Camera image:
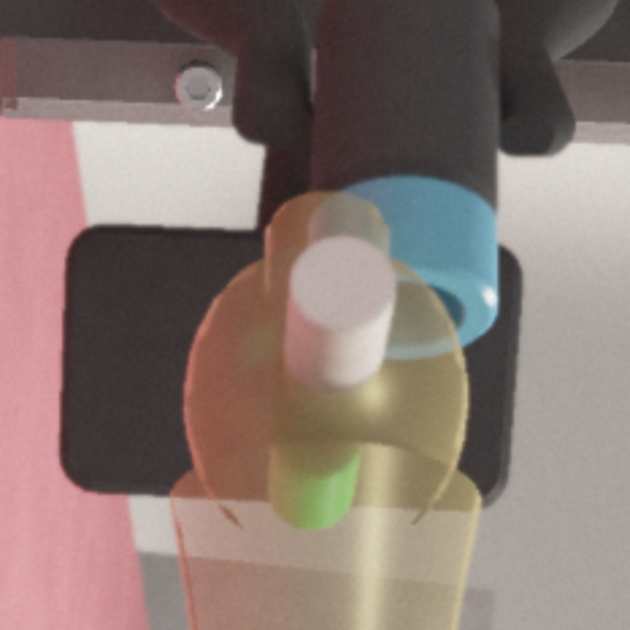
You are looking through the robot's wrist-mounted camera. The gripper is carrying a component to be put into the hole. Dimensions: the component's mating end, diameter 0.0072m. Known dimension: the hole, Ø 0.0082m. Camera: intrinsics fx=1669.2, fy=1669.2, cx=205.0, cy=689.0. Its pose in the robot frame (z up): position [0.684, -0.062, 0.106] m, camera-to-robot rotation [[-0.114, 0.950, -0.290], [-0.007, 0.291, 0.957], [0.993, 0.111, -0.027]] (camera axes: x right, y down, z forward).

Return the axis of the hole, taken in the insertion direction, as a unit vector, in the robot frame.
[-1.00, 0.00, -0.06]
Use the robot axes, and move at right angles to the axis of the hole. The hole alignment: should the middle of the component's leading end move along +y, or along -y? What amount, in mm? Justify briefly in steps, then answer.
Move right ≈ 4.7 mm, along [-0.06, -0.08, 0.99]
Move farther from the camera ≈ 11.3 mm, along [0.00, 1.00, 0.08]
y: 4.7 × -0.08 + 11.3 × 1.0 = 10.9 mm
=> +y, 10.9 mm
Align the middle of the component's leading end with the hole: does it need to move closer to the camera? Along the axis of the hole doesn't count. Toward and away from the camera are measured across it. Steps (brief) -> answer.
Leading end at (327, 221), hole at (400, 315)
Gap along the axis ≈ 0.2 mm
Pushed straight in, it lands at (327, 217)
Its miss has a component of 97.2 px closer to the camera
Scale that way ≈ 8.6 px/mm
Offset = 97.2 / 8.6 = 11.3 mm
=> no
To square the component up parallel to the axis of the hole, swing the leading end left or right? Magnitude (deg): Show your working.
Leading end at (327, 221)
20 mm back along its center line: (323, 537)
If it were straight, that would be at (314, 535)
The difference has a component of 9.0 px right
At about 18.03 px/mm, that's 9.0 / 18.03 = 0.5 mm
Its rear end leans asin(0.5 / 20) = 1° that way, so its leading end points left
=> right, 1 degree
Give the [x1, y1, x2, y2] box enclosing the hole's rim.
[337, 282, 464, 346]
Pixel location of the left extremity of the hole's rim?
(337, 315)
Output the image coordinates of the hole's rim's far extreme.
(398, 346)
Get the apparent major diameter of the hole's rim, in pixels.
127 px
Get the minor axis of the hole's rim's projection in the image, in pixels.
64 px
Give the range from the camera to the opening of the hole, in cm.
11.2 cm
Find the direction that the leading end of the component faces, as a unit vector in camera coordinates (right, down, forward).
[0.03, -0.96, 0.28]
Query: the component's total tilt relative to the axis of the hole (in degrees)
2 degrees
